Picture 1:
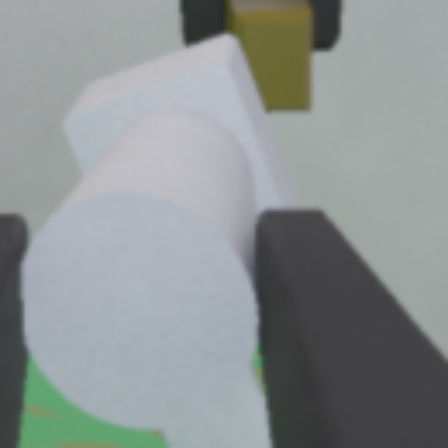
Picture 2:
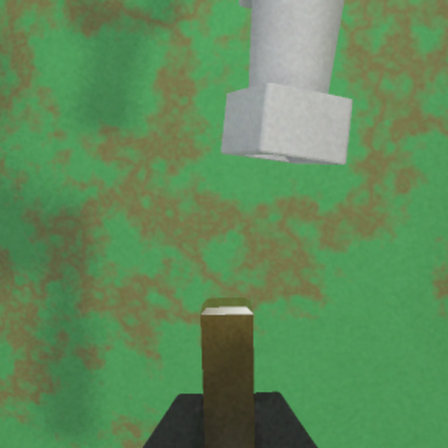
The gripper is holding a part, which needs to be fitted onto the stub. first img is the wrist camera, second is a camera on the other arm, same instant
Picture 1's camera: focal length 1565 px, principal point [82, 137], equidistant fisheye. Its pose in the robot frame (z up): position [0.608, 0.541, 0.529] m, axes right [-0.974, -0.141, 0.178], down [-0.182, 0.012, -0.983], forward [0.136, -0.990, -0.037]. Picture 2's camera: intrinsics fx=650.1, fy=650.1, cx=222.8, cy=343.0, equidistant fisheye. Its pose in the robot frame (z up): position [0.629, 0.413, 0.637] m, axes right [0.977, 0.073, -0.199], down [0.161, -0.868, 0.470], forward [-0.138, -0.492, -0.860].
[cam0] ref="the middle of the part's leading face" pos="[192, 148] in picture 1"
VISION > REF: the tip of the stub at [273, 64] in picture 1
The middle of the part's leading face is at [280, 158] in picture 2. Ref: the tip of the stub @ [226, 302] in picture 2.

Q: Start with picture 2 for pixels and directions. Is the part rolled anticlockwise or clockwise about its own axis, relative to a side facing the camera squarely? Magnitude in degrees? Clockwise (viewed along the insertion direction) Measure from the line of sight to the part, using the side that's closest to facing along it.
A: Anticlockwise, 25°
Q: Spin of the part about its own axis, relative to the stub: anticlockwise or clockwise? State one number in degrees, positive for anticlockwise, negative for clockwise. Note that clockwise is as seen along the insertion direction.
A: +21
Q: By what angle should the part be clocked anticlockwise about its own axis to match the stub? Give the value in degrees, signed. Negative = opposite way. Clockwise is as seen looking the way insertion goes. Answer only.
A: -21
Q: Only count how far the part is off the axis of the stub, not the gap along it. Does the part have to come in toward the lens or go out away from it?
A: in
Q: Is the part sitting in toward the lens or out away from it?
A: out
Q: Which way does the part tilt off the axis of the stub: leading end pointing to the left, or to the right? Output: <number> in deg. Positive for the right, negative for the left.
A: -7
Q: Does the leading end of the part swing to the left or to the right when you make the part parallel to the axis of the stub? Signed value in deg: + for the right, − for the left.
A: +7
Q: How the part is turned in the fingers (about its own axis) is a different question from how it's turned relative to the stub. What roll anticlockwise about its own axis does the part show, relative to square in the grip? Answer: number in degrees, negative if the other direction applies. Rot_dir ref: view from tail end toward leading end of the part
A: +21
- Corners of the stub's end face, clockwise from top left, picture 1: [243, 22], [303, 21], [303, 105], [244, 107]
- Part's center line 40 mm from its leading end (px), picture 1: [138, 307]
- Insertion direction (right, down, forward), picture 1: [0.03, -0.29, 0.96]
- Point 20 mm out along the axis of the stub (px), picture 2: [223, 188]
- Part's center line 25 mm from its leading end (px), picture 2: [295, 22]
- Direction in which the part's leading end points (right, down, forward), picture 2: [-0.11, 0.97, 0.23]
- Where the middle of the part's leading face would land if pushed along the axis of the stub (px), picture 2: [282, 299]
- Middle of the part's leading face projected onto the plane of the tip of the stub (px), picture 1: [185, 83]
